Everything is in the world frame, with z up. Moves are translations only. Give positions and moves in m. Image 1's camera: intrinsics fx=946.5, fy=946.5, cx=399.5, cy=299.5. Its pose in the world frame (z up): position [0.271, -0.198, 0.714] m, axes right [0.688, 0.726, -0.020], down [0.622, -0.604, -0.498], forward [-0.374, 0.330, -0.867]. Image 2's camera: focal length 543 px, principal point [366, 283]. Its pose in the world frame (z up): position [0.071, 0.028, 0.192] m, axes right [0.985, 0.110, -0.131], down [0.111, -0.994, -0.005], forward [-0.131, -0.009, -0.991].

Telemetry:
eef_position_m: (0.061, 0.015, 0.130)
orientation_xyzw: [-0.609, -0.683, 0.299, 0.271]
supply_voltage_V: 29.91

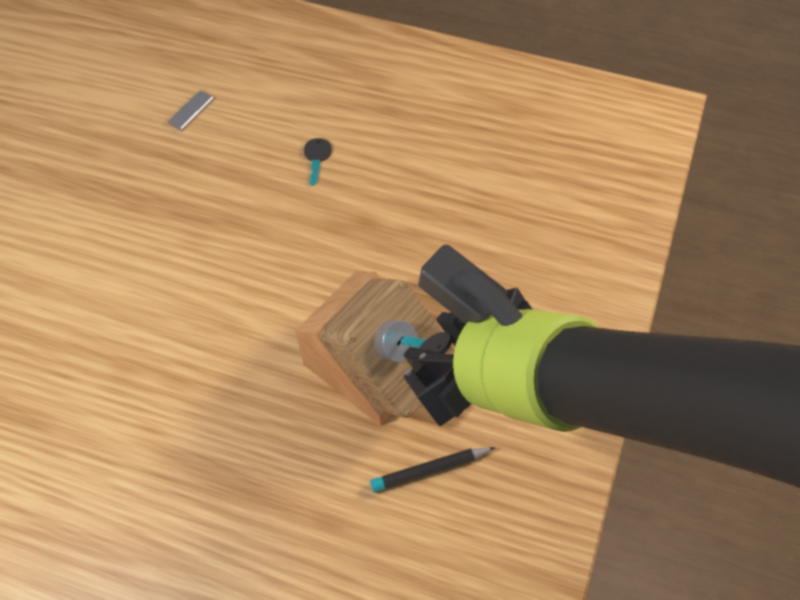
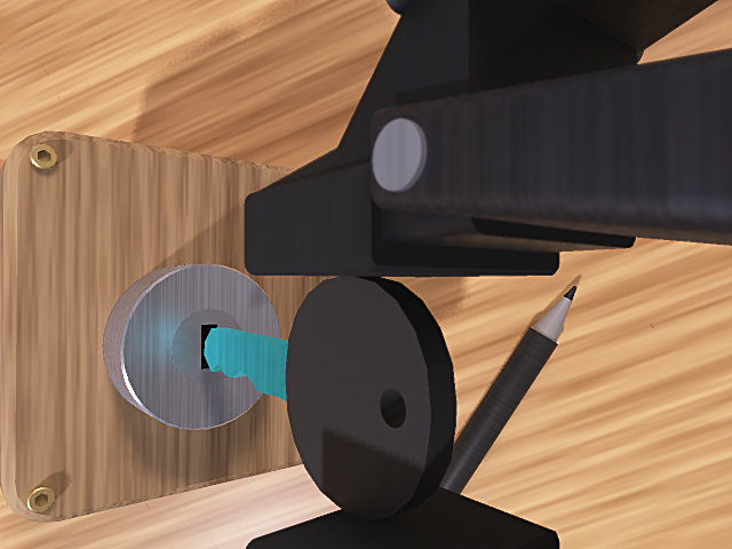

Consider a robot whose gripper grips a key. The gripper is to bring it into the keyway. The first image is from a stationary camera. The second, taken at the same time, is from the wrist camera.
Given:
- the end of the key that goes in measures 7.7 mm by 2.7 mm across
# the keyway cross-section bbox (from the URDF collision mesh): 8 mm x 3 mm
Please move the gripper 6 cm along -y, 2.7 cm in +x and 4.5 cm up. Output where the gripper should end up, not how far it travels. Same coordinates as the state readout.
(0.088, -0.045, 0.175)
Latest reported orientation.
[-0.609, -0.683, 0.299, 0.271]
